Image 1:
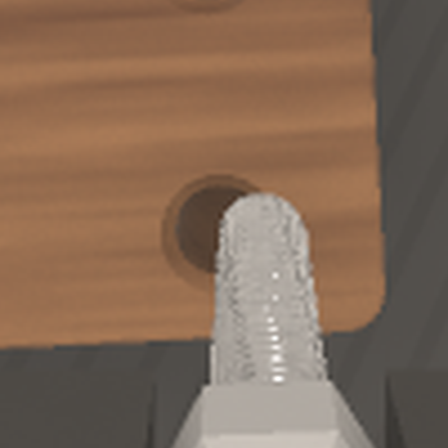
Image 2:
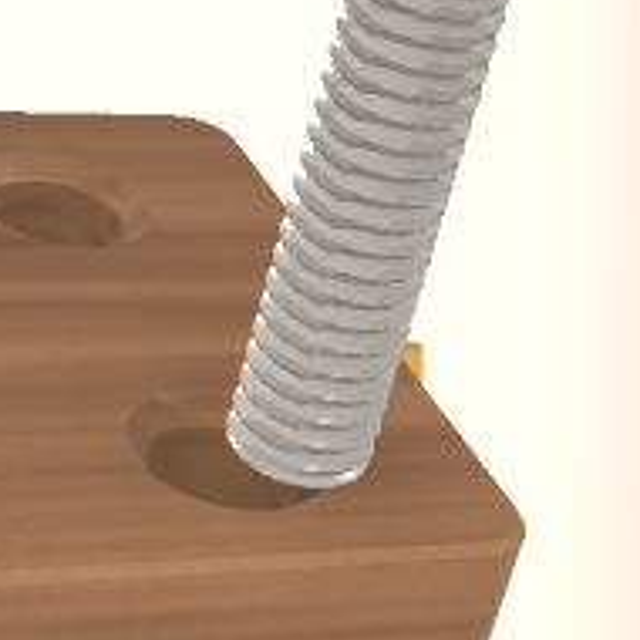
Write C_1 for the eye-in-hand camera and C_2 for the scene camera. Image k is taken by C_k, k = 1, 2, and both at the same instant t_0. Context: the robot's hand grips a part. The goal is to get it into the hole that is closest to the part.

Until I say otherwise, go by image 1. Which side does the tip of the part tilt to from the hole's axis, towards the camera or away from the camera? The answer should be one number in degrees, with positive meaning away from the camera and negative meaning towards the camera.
-1
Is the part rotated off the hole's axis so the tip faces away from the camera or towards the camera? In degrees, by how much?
1° towards
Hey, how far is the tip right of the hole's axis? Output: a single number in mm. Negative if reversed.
5.8
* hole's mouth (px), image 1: (219, 234)
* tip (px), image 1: (262, 235)
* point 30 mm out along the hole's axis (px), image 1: (218, 317)
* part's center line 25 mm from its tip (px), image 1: (265, 306)
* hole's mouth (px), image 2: (227, 449)
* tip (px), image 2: (296, 446)
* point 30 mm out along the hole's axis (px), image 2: (323, 111)
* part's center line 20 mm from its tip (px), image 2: (359, 230)
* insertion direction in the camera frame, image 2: [-0.26, 0.85, 0.47]
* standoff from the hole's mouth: 0.3 mm
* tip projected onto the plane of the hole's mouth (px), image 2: (295, 449)
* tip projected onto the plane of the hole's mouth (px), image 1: (262, 235)
